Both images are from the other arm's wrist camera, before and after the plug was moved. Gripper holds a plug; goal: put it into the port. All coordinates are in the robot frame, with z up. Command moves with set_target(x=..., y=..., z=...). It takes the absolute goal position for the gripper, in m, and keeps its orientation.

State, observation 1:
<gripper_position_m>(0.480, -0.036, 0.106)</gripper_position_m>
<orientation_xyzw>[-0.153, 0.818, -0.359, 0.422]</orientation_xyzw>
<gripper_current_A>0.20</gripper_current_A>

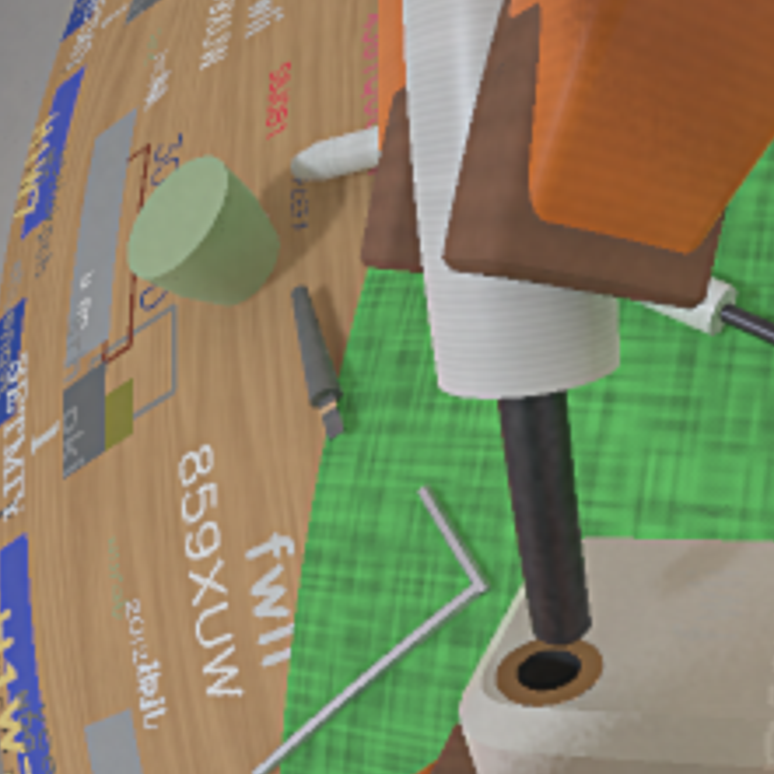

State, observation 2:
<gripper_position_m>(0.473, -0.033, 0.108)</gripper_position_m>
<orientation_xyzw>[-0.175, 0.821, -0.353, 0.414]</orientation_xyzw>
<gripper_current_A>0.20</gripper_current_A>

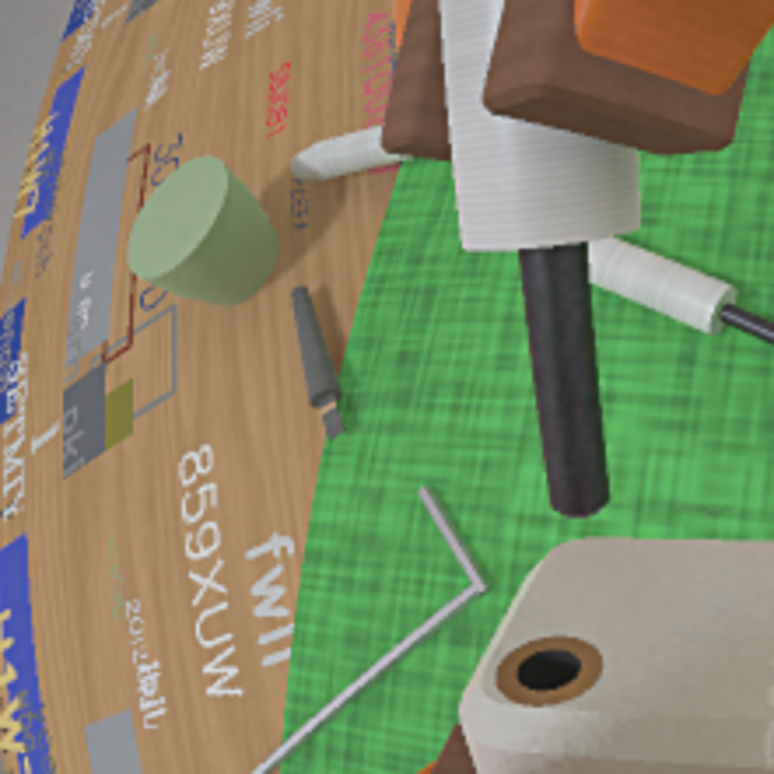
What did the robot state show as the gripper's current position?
(0.473, -0.033, 0.108)
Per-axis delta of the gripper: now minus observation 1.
(-0.007, 0.003, 0.002)
